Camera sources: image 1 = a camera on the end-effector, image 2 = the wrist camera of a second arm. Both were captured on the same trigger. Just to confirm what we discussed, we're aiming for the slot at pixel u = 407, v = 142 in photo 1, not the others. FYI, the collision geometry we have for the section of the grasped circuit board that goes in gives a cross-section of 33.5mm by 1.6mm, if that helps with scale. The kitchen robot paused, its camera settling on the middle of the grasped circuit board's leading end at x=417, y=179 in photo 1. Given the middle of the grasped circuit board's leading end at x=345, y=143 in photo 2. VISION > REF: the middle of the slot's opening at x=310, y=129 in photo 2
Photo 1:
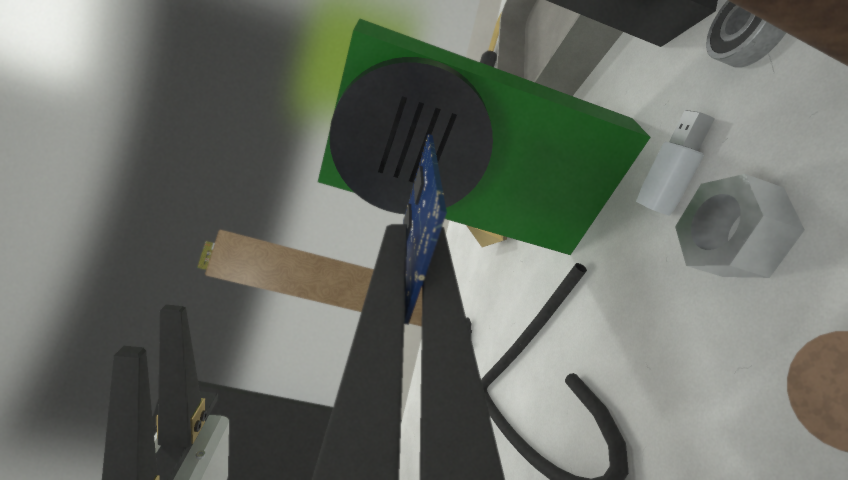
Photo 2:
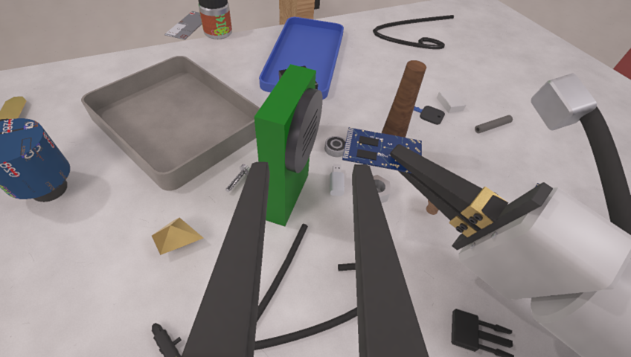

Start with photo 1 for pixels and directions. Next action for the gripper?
Tilt the grasped circuit board's tail end 7° away from the camera, pivoting on its leading end. Twist it 3° clockwise, as seen from its tail end. Shift the grasped circuit board 4 mm left and 1 mm toward the camera. Then slide it straight in.
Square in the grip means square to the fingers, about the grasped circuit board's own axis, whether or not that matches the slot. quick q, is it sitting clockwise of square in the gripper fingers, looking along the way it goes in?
yes
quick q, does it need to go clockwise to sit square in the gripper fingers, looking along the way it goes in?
no
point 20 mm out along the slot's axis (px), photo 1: x=406, y=164
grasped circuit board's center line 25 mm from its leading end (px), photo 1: x=419, y=210
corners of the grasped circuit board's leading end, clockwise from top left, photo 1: x=428, y=133, x=432, y=135, x=407, y=220, x=403, y=219
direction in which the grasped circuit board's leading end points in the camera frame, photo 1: [-0.04, -0.50, 0.87]
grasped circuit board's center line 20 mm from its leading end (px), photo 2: x=371, y=147
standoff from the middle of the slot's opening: 29 mm
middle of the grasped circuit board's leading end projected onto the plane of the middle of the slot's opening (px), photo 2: x=310, y=133
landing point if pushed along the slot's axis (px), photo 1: x=417, y=144
